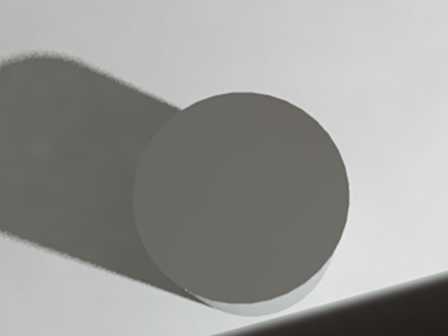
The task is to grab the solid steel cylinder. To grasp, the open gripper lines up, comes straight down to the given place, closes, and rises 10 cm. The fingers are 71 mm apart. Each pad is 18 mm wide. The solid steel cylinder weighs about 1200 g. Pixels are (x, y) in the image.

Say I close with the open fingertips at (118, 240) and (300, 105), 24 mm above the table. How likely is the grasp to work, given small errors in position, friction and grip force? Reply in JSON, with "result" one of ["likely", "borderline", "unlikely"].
{"result": "borderline"}
